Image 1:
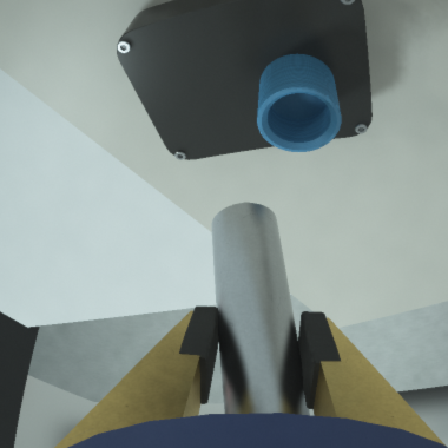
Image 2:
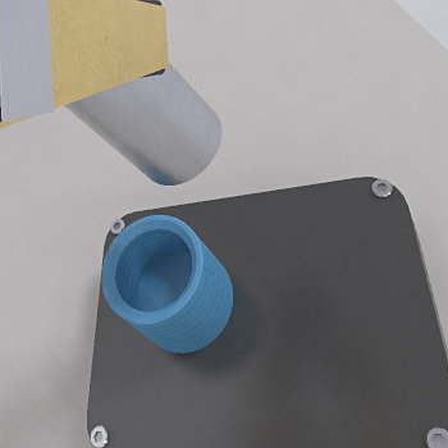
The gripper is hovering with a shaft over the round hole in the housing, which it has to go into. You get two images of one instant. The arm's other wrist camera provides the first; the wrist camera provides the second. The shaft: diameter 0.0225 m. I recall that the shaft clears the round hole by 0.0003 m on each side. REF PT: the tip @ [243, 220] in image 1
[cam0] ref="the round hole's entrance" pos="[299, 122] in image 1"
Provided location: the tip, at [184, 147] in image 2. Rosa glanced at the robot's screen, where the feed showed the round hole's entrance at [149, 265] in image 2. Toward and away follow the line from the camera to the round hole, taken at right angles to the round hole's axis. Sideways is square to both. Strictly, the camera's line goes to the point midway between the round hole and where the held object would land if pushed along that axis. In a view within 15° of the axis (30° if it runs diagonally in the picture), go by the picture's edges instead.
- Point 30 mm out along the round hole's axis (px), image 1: [302, 182]
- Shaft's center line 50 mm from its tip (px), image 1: [260, 358]
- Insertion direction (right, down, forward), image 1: [0.04, -0.86, 0.51]
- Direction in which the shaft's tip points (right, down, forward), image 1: [-0.11, -0.84, 0.53]
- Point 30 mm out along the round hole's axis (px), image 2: [98, 216]
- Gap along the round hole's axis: 30.6 mm
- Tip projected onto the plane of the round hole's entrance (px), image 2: [227, 205]
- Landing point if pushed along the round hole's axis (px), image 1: [248, 159]
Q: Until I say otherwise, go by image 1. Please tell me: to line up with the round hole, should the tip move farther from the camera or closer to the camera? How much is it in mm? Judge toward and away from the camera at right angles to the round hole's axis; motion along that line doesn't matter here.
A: Closer, 19.2 mm
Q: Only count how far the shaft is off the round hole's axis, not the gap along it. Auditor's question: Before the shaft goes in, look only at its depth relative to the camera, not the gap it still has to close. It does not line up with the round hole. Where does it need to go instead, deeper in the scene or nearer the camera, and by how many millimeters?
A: Nearer the camera, 19.2 mm
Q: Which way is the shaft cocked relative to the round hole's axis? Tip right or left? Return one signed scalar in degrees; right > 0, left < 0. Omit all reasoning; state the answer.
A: -9
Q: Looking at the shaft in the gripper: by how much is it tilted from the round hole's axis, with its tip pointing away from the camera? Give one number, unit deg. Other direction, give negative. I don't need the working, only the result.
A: 1
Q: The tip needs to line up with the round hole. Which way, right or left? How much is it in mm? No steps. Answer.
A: Right, 18.6 mm
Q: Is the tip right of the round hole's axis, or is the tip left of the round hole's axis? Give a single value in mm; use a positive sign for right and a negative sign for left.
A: -18.6
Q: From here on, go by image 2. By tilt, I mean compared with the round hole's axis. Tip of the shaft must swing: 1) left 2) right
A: 1
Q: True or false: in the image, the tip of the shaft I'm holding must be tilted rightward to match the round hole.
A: False
